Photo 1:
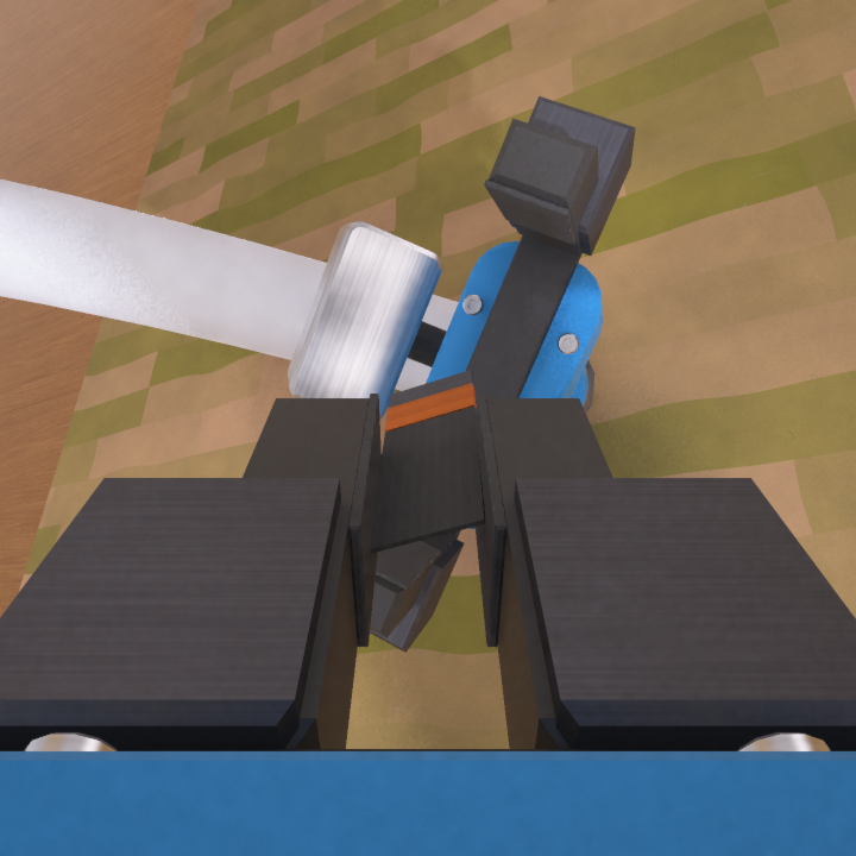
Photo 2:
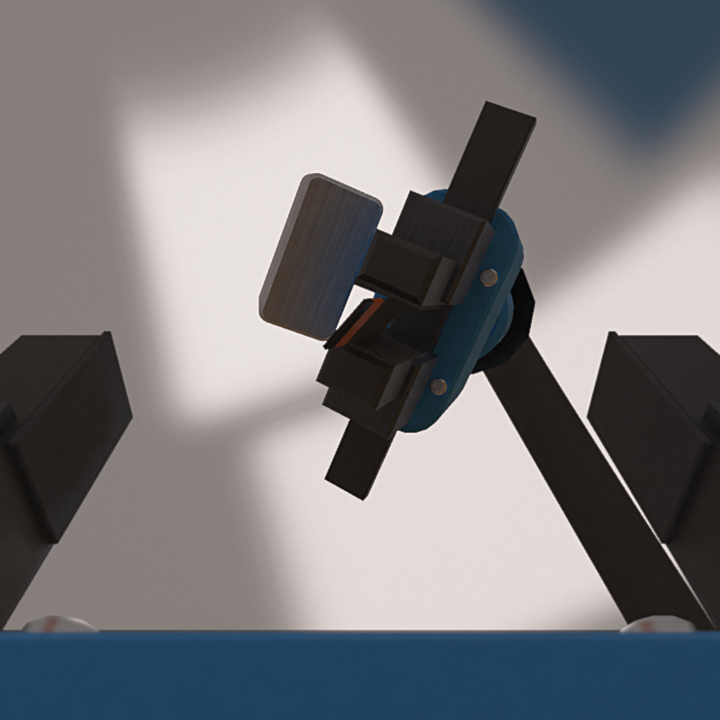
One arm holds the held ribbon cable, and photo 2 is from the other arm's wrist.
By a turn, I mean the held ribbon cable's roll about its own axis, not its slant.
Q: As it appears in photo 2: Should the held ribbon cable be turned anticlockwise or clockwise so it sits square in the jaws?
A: anticlockwise
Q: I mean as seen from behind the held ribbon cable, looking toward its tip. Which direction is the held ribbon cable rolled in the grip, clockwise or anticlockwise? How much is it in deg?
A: anticlockwise, 20°
